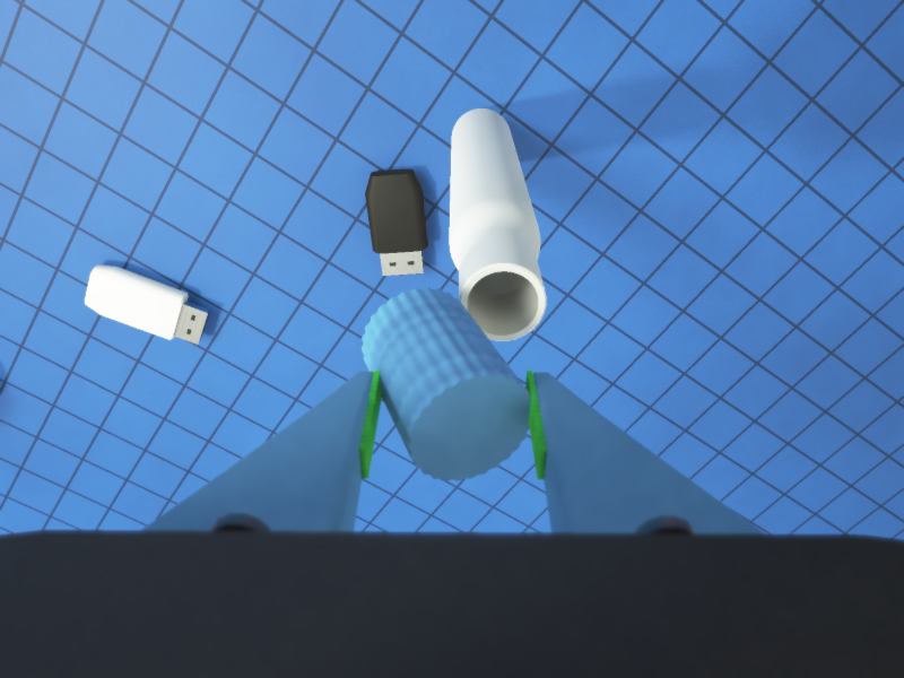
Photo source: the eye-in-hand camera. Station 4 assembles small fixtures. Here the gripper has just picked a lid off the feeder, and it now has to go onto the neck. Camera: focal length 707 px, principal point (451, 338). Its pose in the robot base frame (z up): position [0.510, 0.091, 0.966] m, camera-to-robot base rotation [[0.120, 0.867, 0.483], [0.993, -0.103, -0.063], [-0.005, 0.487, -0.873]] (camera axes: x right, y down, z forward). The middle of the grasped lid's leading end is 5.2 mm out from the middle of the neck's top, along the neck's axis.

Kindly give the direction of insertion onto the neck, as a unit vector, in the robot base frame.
[0.00, 0.00, -1.00]

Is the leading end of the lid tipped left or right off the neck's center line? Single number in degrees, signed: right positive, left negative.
-21

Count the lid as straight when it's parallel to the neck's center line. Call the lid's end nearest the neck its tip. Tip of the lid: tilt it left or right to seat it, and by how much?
Right by 21°

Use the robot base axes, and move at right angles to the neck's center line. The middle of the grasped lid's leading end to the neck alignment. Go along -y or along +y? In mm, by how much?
+y, 15.1 mm

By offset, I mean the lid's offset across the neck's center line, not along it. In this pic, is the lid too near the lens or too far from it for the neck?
Too far

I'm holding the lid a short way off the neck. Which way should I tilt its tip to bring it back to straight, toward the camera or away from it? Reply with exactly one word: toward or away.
away

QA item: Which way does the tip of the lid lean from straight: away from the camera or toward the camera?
The tip leans 6° toward the camera.

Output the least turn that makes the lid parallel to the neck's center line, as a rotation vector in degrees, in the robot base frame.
[21, -8, 0]
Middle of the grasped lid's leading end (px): (416, 337)
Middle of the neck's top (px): (502, 304)
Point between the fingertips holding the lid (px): (453, 384)
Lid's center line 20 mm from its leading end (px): (460, 409)
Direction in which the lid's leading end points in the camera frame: [-0.36, -0.53, 0.77]
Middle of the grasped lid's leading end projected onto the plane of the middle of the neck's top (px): (418, 323)
